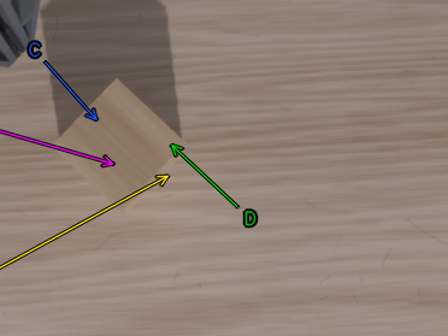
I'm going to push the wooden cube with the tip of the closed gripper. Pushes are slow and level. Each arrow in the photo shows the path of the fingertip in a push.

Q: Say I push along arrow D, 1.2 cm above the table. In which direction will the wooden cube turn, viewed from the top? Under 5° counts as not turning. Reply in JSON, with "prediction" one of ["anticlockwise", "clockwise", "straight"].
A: {"prediction": "anticlockwise"}
